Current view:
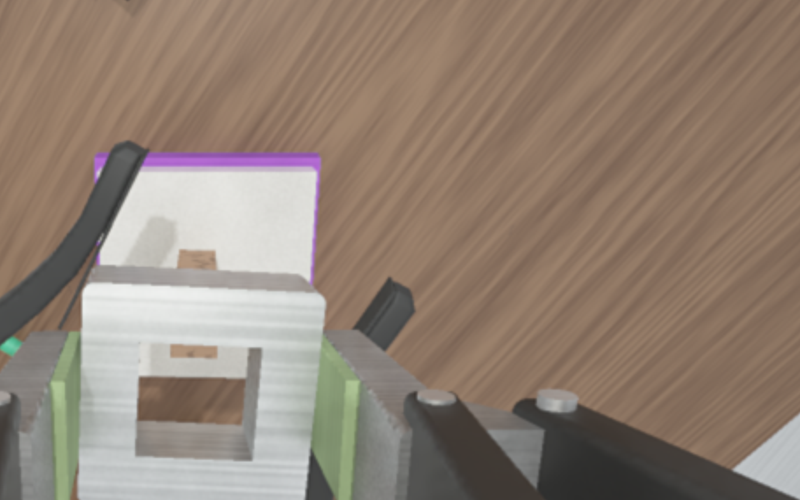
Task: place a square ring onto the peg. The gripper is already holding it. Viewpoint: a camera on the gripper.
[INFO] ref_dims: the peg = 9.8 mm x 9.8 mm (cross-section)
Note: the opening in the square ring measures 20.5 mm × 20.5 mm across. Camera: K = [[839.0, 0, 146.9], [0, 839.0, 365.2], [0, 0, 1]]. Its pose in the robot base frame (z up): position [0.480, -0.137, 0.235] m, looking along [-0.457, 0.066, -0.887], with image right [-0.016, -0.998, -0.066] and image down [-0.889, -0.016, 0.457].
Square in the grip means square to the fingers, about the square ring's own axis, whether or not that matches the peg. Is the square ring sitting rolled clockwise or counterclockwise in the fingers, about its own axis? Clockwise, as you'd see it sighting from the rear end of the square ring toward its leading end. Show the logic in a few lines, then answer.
Across its leading end, its midline runs from (88, 367) to (296, 377)
Square in the fingers, that would run from (88, 372) to (297, 372)
So it's rolled about 3° clockwise
=> Clockwise
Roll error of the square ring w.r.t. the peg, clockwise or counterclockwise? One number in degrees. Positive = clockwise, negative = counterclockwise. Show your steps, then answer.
Across its leading end, its midline runs from (88, 367) to (296, 377)
Matched to the peg, that would run from (88, 372) to (297, 372)
So it's rolled about 3° clockwise
=> 3
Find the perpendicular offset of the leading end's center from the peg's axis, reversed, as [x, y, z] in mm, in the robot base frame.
[2.3, 0.0, -0.3]
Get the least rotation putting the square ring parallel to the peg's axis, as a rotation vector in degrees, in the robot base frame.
[-4, -4, 0]
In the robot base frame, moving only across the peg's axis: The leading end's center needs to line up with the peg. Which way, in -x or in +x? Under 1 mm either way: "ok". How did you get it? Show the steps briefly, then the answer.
Move right ≈ -0.1 mm, along [-0.03, -1.00, 0.00]
Move away from the camera ≈ -2.3 mm, along [-0.99, 0.03, 0.11]
x: -0.1 × -0.03 + -2.3 × -0.99 = 2.3 mm
=> +x
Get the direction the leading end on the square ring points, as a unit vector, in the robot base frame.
[-0.19, 0.06, -0.98]
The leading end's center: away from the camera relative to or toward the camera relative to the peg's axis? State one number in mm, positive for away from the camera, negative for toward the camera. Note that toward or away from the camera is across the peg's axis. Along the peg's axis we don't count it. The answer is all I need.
2.3
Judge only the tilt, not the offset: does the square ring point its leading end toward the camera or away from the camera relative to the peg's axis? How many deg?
Away, 4 degrees
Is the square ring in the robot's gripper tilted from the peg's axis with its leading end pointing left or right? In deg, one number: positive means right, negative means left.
-3
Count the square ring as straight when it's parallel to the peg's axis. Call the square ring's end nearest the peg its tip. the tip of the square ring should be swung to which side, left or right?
right
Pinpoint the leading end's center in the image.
(192, 372)
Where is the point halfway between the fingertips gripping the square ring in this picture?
(194, 382)
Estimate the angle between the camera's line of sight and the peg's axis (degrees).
19 degrees
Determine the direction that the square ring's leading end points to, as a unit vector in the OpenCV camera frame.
[0.00, -0.28, 0.96]
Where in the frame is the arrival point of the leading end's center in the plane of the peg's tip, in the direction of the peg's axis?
(193, 346)
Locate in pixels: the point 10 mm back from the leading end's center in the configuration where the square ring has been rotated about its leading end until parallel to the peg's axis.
(191, 392)
